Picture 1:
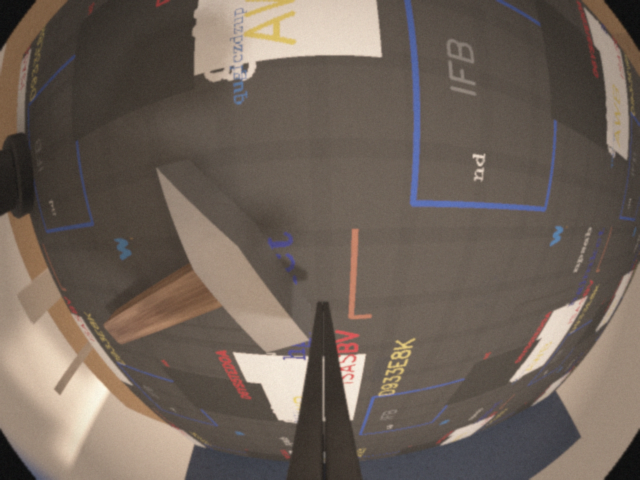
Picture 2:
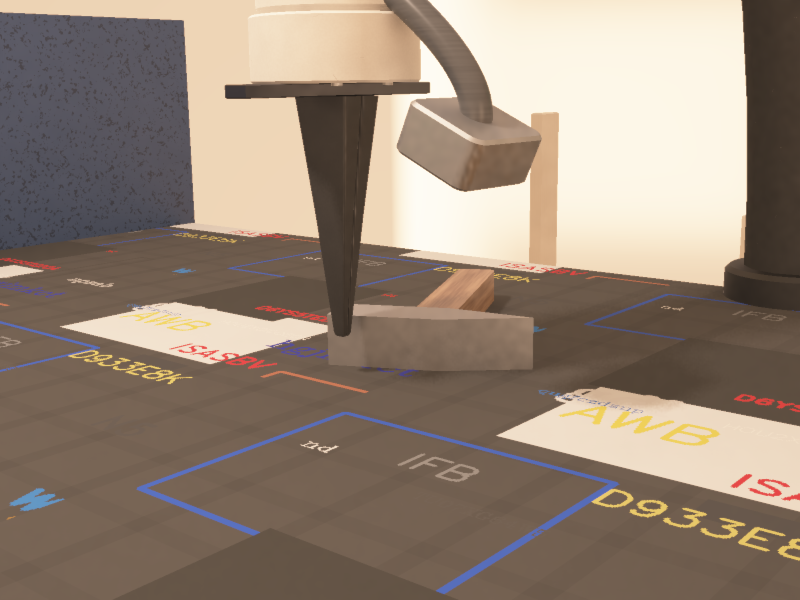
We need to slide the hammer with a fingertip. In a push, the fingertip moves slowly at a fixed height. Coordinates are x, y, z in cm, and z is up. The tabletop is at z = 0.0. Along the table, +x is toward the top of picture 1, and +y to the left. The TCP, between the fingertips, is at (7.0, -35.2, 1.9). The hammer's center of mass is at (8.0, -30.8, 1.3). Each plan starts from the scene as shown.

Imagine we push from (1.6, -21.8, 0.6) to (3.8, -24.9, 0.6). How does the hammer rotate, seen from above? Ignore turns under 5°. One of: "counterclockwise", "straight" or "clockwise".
straight

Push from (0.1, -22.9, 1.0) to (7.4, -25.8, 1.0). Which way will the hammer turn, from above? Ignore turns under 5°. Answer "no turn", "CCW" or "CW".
CW

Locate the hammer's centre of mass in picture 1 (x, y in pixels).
(233, 278)

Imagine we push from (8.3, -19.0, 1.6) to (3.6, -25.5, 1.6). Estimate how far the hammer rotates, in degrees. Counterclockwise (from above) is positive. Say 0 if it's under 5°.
24

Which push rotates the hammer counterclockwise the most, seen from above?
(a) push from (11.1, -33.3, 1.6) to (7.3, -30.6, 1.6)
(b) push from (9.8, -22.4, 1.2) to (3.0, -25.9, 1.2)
(b)

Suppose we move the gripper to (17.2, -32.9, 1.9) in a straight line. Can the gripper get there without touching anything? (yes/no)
yes

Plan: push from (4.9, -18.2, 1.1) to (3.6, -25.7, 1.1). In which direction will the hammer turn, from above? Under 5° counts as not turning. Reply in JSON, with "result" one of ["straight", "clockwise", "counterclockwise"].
{"result": "counterclockwise"}

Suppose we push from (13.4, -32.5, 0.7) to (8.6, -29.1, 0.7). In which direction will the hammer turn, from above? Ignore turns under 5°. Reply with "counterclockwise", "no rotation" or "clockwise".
counterclockwise

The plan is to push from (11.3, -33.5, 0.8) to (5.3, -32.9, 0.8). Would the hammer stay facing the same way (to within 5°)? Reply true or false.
false

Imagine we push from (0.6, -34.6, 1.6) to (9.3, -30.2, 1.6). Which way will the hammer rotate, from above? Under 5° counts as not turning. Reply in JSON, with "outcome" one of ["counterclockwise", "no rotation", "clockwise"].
{"outcome": "no rotation"}
